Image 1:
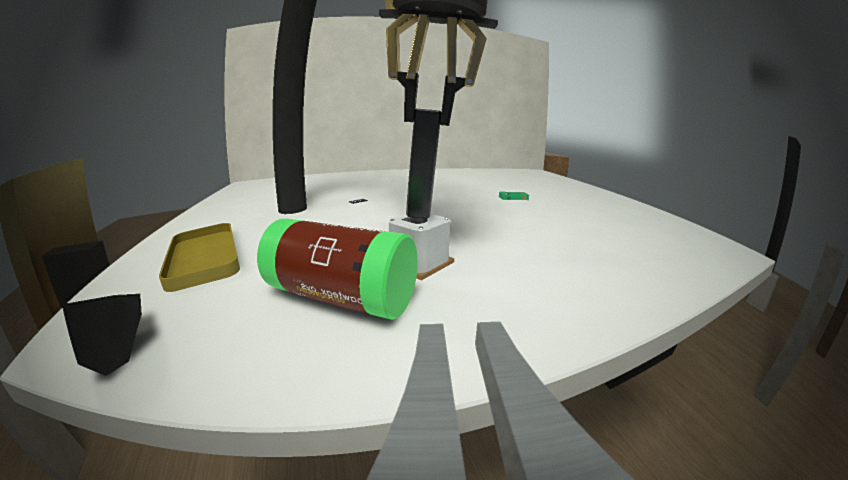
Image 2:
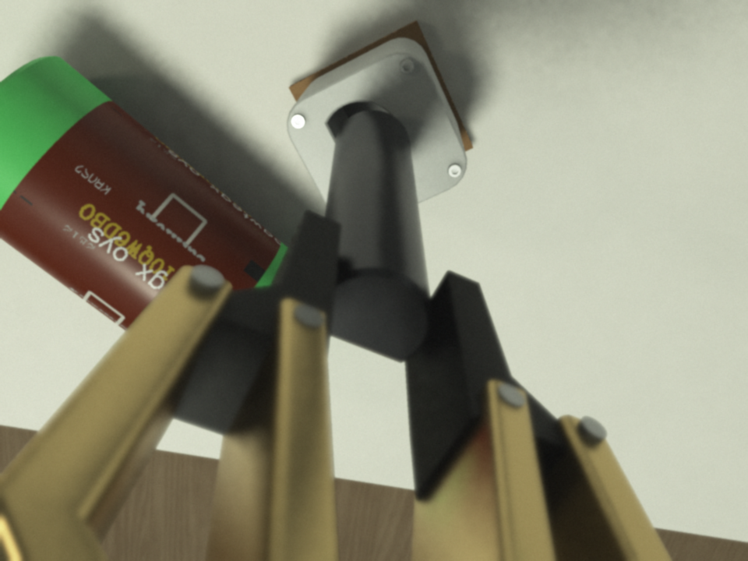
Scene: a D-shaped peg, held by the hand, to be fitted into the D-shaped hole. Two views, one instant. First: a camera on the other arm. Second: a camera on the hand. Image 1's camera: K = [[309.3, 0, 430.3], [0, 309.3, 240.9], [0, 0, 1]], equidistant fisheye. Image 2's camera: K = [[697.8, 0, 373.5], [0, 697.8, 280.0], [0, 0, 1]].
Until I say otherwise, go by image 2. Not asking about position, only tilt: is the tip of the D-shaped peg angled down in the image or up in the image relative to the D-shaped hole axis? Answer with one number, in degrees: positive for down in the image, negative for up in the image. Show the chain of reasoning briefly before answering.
Tip at (372, 145)
50 mm back along its center line: (372, 213)
If it were straight, that would be at (362, 195)
The difference has a component of 18.1 px down in the image
At about 3.8 px/mm, that's 18.1 / 3.8 = 4.8 mm
Its rear end leans asin(4.8 / 50) = 6° that way, so its tip points up in the image
Final answer: -6
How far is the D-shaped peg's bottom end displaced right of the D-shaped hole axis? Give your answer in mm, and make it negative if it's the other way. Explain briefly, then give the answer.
Tip at (372, 145), D-shaped hole at (361, 141)
Gap along the axis ≈ 4.0 mm
Pushed straight in, it lands at (373, 142)
Its miss has a component of 11.8 px right
Scale that way ≈ 3.13 px/mm
Offset = 11.8 / 3.13 = 3.8 mm
Final answer: 3.8
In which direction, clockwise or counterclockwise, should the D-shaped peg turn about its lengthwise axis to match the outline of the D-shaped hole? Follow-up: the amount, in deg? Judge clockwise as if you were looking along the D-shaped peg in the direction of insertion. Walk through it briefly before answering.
Across its tip, its midline runs from (342, 131) to (402, 159)
Matched to the D-shaped hole, that would run from (357, 116) to (387, 173)
So it's rolled about 38° counterclockwise
Final answer: 38° clockwise
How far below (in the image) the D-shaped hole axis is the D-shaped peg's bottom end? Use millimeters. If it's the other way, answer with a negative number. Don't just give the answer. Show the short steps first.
Tip at (372, 145), D-shaped hole at (361, 141)
Gap along the axis ≈ 4.0 mm
Pushed straight in, it lands at (373, 142)
Its miss has a component of 1.3 px down in the image
Scale that way ≈ 3.1 px/mm
Offset = 1.3 / 3.1 = 0.4 mm
Final answer: 0.4
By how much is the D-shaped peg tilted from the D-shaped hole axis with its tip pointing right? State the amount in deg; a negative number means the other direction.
-3
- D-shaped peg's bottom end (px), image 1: (417, 215)
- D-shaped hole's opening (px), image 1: (414, 220)
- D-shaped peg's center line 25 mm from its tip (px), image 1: (420, 190)
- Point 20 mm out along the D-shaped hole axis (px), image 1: (414, 199)
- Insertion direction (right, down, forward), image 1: [-0.02, 0.93, 0.36]
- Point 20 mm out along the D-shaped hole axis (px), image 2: (357, 157)
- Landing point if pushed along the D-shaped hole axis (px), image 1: (417, 219)
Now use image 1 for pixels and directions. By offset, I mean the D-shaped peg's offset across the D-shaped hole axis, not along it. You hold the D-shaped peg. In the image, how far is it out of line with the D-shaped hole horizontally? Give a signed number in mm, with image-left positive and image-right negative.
-3.6 mm
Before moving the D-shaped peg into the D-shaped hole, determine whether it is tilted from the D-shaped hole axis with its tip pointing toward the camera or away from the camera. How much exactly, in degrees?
4° away
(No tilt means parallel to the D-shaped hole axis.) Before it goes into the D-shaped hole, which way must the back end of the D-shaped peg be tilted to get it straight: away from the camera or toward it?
The back end must be tilted 4° away from the camera.
